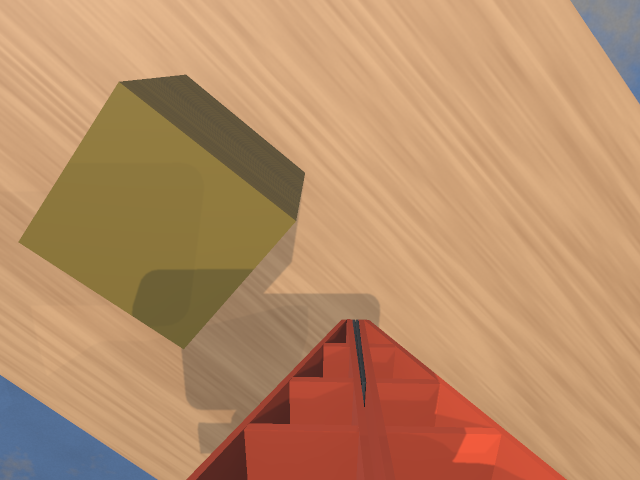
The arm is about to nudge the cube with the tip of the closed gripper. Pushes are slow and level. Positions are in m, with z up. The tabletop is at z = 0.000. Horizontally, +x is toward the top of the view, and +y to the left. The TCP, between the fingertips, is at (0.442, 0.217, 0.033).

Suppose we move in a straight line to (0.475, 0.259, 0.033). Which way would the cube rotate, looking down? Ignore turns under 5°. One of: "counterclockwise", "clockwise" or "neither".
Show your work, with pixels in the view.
The push goes from (354, 337) to (208, 235).
In the view, it goes mostly left.
The center of mass is at (184, 201). Projected to the push's height, it's at (175, 211).
The push's line passes through the center of mass.
Pushing left, through the center of mass, slides it with almost no turn.
Answer: neither

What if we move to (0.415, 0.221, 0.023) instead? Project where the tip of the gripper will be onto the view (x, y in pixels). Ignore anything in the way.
(340, 382)

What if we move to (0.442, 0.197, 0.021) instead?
(413, 316)

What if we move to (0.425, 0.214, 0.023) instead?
(361, 360)

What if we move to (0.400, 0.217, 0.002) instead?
(347, 378)

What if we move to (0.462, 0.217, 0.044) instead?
(360, 295)

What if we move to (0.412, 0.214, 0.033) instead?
(361, 412)

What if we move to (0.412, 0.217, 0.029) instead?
(351, 403)
